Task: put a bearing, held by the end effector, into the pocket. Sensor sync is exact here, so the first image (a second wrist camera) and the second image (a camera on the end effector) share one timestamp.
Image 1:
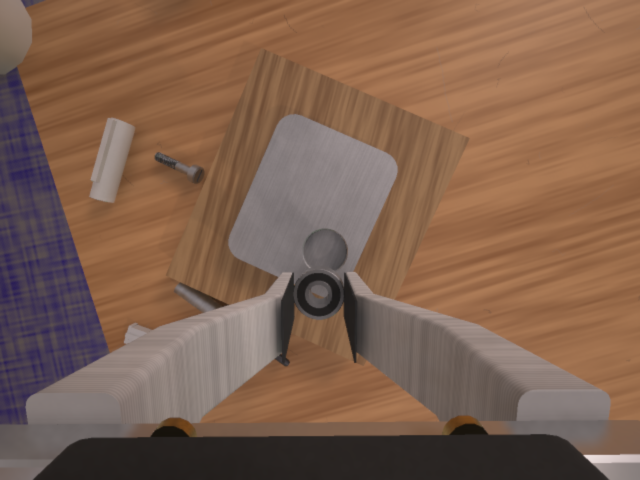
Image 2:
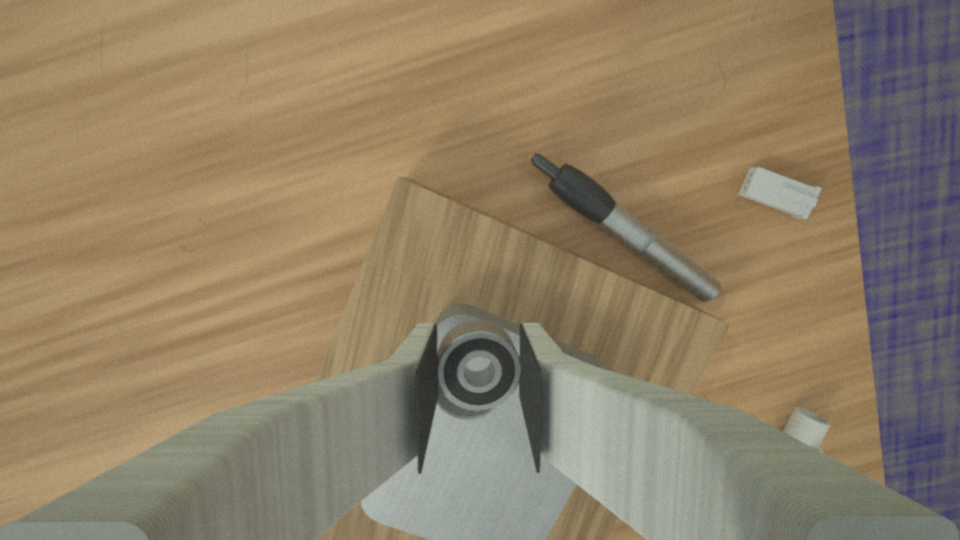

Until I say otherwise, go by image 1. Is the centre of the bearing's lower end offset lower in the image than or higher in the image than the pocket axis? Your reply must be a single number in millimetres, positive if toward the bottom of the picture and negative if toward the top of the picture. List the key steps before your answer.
Leading end at (320, 289), pocket at (324, 251)
Gap along the axis ≈ 14.9 mm
Pushed straight in, it lands at (321, 283)
Its miss has a component of 31.7 px toward the bottom of the picture
Scale that way ≈ 1.94 px/mm
Offset = 31.7 / 1.94 = 16.3 mm
Final answer: 16.3
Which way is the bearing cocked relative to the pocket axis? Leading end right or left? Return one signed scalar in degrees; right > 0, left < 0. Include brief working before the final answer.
Leading end at (320, 289)
10 mm back along its center line: (318, 294)
If it were straight, that would be at (319, 294)
The difference has a component of 0.9 px left
At about 2.38 px/mm, that's 0.9 / 2.38 = 0.4 mm
Its tail end leans asin(0.4 / 10) = 2° that way, so its leading end points right
Final answer: 2
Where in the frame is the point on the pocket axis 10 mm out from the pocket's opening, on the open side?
(324, 253)
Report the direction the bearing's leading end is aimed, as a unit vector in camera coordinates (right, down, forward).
[0.08, -0.04, 1.00]
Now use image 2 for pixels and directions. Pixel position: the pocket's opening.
(468, 386)
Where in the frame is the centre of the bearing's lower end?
(476, 357)
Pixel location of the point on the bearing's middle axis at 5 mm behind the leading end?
(478, 364)
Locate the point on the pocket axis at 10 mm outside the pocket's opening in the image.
(469, 402)
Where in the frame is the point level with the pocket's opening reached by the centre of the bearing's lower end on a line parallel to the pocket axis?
(474, 337)
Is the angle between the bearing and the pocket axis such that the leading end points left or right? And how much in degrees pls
left, 2°
